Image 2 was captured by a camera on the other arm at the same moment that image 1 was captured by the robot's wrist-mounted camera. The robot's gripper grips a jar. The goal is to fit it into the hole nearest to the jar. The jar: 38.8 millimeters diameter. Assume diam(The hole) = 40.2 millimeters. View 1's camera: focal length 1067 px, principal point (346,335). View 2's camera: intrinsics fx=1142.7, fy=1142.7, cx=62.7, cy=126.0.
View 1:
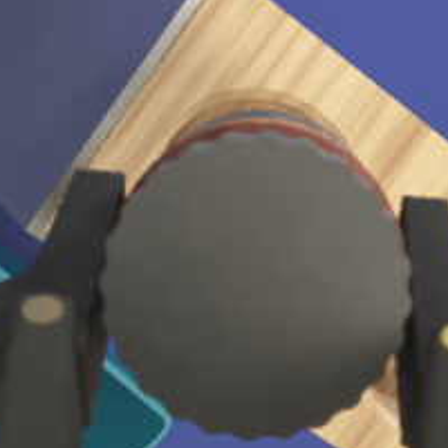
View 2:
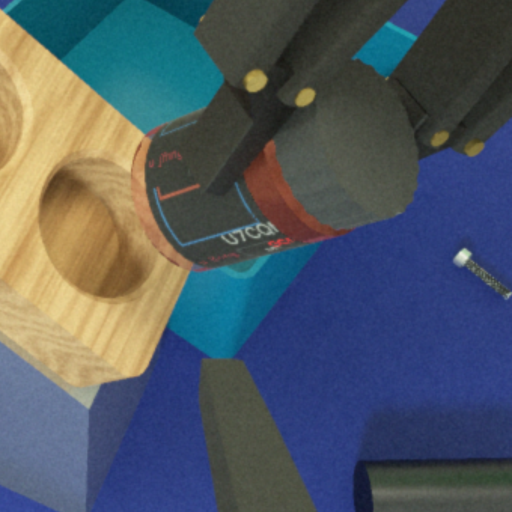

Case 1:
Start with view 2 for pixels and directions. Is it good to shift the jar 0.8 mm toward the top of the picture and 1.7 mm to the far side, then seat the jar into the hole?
Not yet. That move goes the wrong way. Tilt the jar's back end 2 degrees toward the top of the picture and 7 degrees to the near side, pivoting on its leading end. Move the jar 0.8 mm toward the top of the picture and 1.7 mm to the near side. Then guide it straight in.
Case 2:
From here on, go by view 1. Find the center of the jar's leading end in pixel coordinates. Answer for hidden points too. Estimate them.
(262,223)
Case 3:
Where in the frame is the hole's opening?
(254,201)
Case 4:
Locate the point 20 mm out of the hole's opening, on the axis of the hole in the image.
(265,215)
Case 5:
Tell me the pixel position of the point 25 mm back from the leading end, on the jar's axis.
(260,247)
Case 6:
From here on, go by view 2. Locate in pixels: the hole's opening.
(106,224)
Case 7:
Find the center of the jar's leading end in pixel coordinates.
(181,198)
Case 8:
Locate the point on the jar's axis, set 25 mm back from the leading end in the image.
(254,173)
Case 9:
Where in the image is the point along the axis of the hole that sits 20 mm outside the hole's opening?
(149,207)
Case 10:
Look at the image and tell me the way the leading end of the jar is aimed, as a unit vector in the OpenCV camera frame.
[-0.64, 0.28, 0.72]
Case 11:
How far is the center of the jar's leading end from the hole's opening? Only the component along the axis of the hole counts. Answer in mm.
31.1 mm
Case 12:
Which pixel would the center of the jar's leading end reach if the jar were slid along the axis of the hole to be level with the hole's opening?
(112,225)
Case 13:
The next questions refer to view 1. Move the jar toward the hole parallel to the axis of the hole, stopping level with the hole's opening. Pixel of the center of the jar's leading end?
(244,200)
